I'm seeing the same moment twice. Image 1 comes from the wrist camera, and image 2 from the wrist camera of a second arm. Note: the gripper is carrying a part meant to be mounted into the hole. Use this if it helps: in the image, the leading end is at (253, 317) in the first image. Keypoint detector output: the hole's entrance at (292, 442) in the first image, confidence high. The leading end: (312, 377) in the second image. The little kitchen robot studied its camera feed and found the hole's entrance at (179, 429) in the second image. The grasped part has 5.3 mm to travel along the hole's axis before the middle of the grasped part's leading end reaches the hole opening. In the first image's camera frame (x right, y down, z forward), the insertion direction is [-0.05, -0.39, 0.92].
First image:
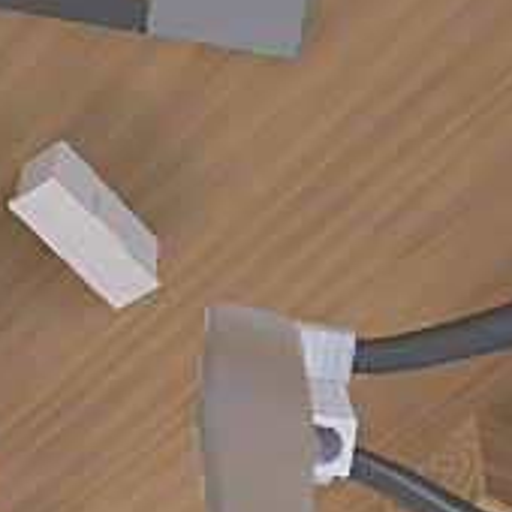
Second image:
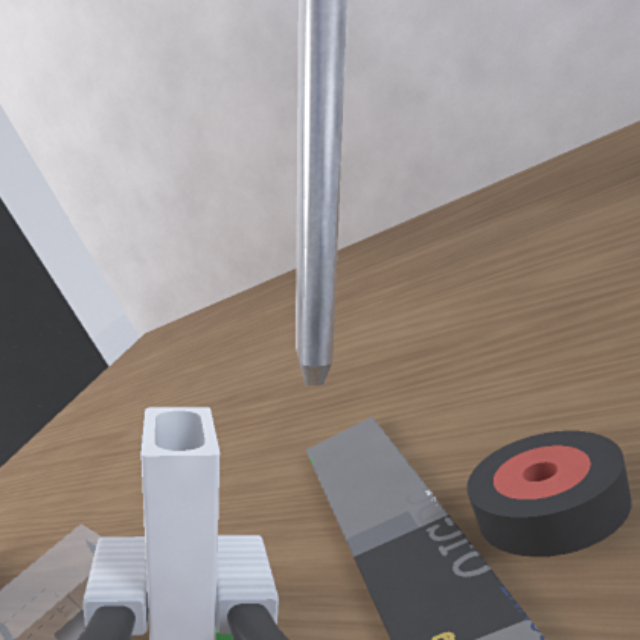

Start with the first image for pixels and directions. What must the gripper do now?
Tilt the part's back end 4° up in the image, pivoting on its leading end. Roll it 8° counterclockwise, as seen from its back end. Shift the part 7.0 mm right and 24.2 mm down in the image. Then push it straight in.
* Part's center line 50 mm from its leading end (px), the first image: (255, 424)
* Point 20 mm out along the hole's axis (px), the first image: (298, 478)
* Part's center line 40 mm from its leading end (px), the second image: (319, 84)
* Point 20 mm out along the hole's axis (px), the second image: (177, 293)
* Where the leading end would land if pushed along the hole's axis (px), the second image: (309, 407)
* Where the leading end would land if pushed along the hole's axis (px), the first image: (252, 311)
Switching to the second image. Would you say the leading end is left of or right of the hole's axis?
Right
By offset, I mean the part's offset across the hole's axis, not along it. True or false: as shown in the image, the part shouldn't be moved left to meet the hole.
False
